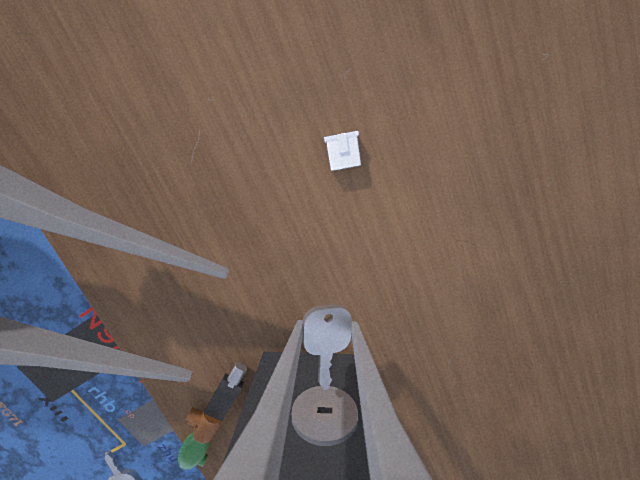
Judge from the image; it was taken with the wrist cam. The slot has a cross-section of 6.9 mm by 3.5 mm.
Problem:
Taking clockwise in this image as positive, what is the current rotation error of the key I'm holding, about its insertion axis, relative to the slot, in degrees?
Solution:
-17.5°

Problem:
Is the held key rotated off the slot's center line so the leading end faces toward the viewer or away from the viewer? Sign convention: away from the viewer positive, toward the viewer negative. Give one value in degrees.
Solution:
-2.0

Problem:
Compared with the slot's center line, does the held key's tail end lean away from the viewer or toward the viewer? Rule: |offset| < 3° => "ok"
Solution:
ok

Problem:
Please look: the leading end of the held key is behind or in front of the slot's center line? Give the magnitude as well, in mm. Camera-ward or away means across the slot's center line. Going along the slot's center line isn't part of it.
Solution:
behind, 2.1 mm

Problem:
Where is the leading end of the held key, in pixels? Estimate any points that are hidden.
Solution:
(325, 387)

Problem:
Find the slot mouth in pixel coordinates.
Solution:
(324, 410)

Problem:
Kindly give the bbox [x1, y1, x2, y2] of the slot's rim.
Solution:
[317, 406, 332, 413]

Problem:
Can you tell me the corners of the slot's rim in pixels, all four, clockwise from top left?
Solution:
(317, 406), (332, 407), (332, 413), (317, 413)

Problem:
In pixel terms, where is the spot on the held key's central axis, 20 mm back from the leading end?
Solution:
(326, 348)

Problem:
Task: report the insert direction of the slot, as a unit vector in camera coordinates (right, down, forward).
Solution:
[-0.01, 0.97, 0.25]

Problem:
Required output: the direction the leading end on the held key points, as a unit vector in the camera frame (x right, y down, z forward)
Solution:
[-0.02, 0.98, 0.22]

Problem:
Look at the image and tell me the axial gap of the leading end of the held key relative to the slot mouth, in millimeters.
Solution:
10.8 mm

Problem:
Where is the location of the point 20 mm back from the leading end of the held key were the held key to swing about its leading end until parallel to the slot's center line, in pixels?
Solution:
(326, 348)

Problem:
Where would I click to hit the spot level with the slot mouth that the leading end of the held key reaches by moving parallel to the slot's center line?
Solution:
(325, 406)
